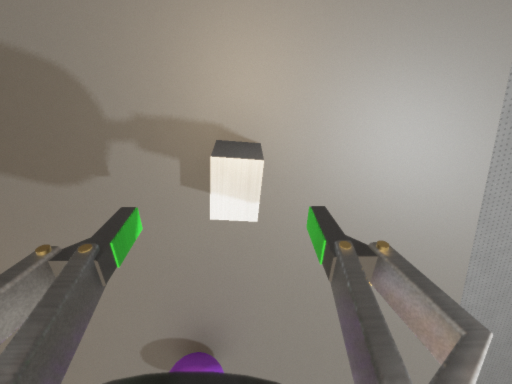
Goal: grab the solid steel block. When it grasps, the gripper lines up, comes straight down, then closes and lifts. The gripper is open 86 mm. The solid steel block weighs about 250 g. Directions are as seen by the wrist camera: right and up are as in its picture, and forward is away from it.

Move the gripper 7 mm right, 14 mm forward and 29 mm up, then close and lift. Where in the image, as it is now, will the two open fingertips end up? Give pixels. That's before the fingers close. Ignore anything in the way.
(164, 164) and (315, 164)

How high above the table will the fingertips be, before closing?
18 mm

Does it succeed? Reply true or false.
true

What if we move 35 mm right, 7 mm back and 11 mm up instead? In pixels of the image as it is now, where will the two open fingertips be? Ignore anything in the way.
(207, 197) and (382, 196)
